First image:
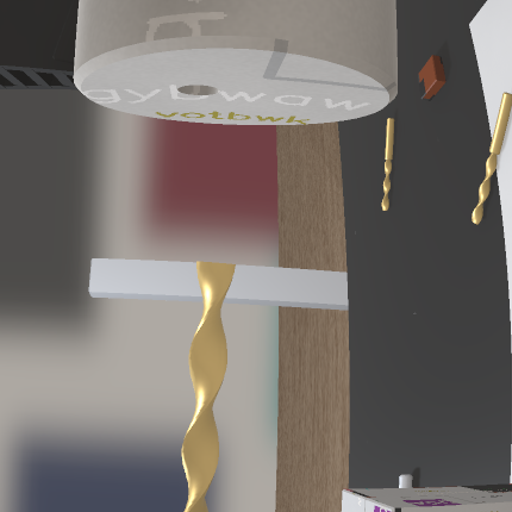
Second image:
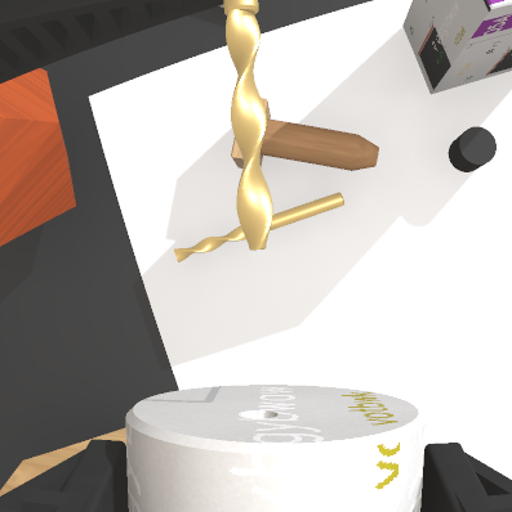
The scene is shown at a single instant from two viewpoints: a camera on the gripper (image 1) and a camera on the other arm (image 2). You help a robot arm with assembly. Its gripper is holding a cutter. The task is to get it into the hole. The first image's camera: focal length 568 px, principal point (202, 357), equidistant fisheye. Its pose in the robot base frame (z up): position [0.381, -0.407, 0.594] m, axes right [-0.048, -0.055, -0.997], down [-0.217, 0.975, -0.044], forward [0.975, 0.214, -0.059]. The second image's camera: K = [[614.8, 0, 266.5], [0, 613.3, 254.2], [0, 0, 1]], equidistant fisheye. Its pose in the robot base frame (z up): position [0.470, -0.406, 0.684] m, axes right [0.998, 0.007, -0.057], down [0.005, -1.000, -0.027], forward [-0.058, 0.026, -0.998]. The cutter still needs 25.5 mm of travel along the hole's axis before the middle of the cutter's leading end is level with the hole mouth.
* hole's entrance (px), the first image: (198, 90)
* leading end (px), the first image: (215, 262)
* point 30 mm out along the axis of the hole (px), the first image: (191, 292)
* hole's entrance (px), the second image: (258, 414)
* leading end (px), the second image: (257, 249)
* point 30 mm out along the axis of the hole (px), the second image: (259, 218)
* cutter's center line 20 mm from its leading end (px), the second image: (249, 124)
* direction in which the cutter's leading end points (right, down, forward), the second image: [0.07, 1.00, 0.00]
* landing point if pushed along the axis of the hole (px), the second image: (256, 409)
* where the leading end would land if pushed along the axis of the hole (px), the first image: (221, 90)
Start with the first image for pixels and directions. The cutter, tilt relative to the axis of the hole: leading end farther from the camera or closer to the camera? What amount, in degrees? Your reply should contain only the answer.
4° farther
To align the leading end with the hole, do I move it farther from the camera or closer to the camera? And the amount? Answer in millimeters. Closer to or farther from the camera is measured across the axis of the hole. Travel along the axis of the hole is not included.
0.3 mm farther
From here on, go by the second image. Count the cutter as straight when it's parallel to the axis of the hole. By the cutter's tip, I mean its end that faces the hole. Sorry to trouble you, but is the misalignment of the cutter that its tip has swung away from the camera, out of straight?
Yes
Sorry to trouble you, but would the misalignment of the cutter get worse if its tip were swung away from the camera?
Yes
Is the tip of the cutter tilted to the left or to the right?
The tip is tilted to the right.
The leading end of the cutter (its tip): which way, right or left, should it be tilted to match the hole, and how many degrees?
Left, 5°
